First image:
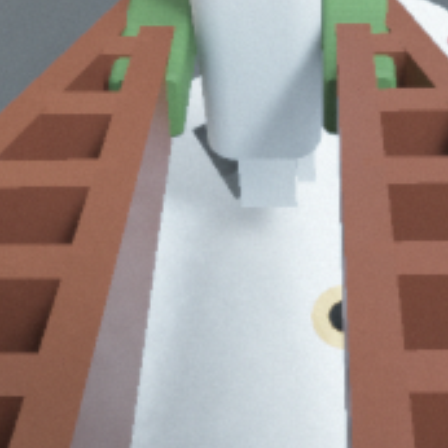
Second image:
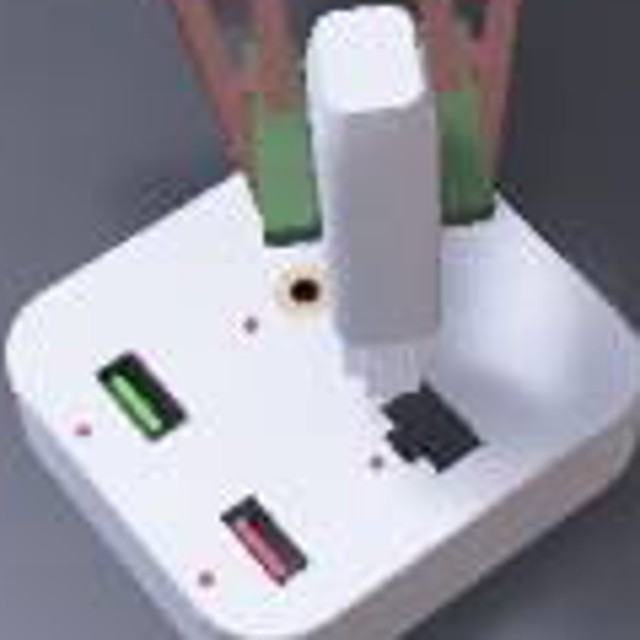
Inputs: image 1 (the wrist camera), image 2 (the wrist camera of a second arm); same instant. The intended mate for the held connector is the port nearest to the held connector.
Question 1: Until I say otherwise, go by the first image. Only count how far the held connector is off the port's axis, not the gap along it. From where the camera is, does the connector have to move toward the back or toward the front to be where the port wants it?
back

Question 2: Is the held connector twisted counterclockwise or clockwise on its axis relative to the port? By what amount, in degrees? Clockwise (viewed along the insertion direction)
clockwise, 30.6 degrees

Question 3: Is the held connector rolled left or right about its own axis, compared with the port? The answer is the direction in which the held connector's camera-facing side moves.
left
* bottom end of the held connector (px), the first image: (270, 166)
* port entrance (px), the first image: (237, 151)
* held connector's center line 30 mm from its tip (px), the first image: (260, 12)
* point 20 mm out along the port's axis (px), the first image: (228, 58)
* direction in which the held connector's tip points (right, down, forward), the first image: [0.02, 0.69, 0.72]
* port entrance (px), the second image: (431, 426)
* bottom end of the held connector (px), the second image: (386, 356)
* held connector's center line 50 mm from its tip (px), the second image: (370, 92)
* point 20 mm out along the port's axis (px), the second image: (428, 335)
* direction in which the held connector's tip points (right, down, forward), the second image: [0.02, 0.59, 0.81]
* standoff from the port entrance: 7 mm
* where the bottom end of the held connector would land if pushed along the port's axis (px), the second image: (388, 386)
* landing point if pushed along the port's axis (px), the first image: (272, 195)

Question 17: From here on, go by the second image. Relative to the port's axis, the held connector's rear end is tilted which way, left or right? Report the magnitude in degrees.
0.0 degrees
